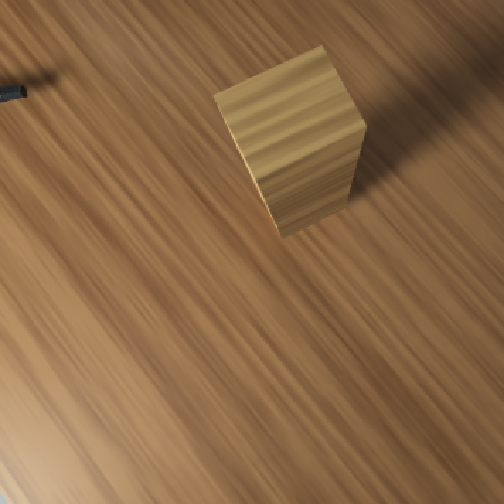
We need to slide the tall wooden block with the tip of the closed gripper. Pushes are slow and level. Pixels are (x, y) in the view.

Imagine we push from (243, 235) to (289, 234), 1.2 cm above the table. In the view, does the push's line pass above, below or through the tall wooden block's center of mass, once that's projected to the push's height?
Below it

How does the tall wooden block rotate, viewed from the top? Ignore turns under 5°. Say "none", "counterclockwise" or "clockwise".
counterclockwise
